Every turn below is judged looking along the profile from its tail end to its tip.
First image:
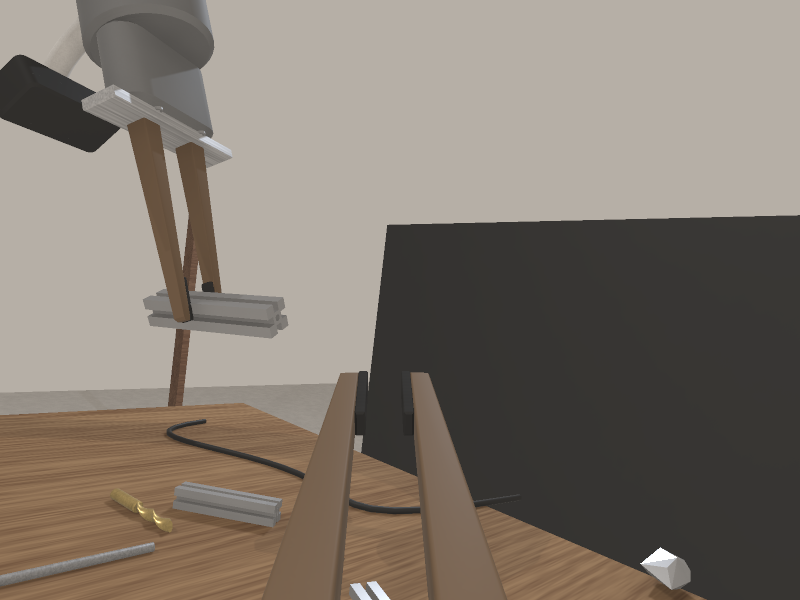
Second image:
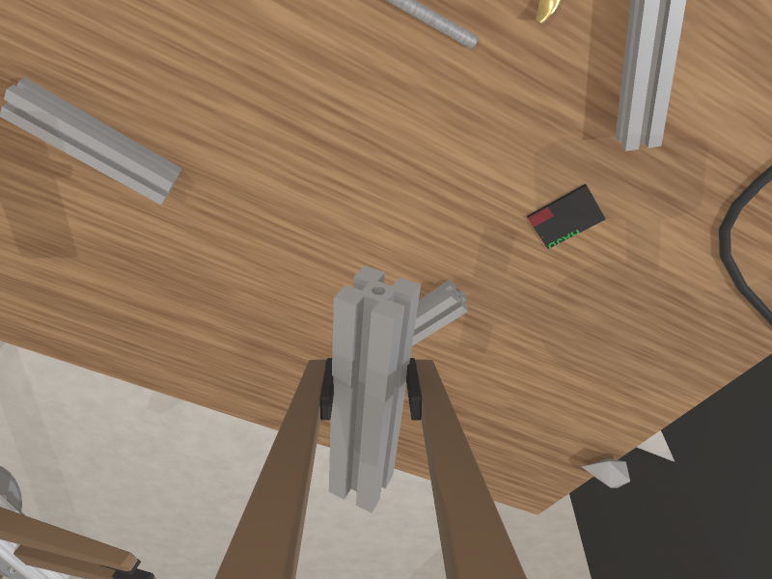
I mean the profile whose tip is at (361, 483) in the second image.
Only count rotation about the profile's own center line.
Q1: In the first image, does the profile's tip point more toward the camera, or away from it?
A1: toward
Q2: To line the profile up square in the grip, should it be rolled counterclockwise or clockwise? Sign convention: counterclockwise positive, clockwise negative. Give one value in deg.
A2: 27
